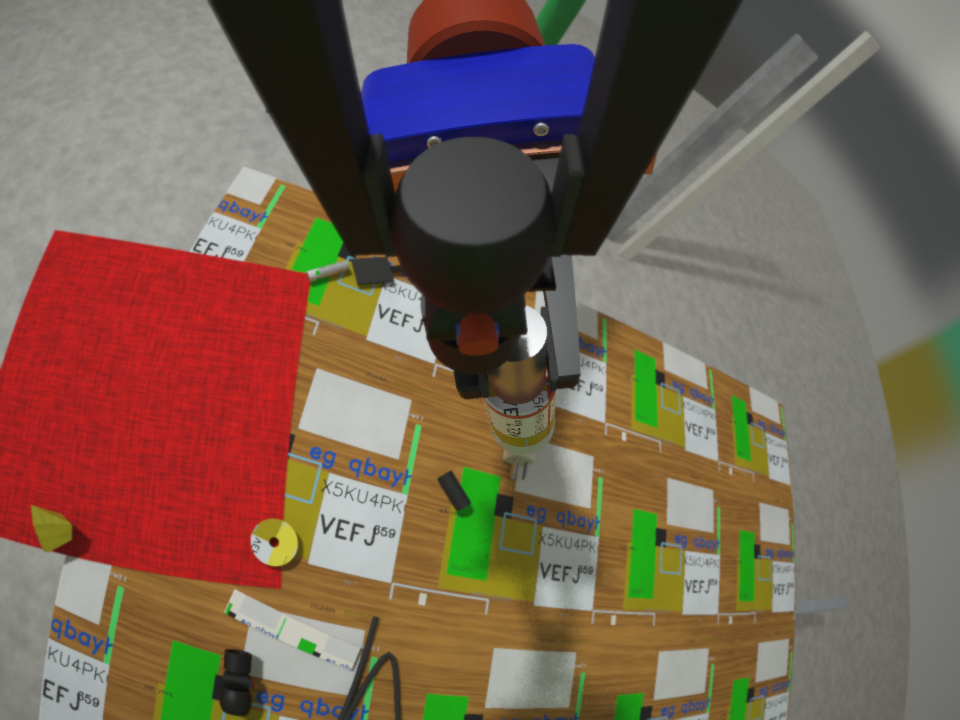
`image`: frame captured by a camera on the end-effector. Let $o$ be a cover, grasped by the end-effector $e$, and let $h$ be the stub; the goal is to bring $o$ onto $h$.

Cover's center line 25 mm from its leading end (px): (473,275)
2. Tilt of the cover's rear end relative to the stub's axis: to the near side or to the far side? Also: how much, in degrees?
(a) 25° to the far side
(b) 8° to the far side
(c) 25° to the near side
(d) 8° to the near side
d
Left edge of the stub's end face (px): (479,337)
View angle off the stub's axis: 31°
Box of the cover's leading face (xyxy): [426, 289, 519, 374]
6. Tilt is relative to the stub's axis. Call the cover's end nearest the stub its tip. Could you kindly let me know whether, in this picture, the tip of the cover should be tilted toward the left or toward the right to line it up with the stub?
The tip should be tilted toward the right.
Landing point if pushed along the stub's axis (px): (475,340)
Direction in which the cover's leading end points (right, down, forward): [-0.01, 0.34, 0.94]
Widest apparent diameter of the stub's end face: 67 px
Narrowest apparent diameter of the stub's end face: 58 px
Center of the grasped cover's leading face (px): (473,330)
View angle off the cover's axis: 24°
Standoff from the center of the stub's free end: 4.5 mm
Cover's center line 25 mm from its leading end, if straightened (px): (455,262)
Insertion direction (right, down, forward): [0.12, 0.45, 0.88]
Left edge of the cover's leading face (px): (426,337)
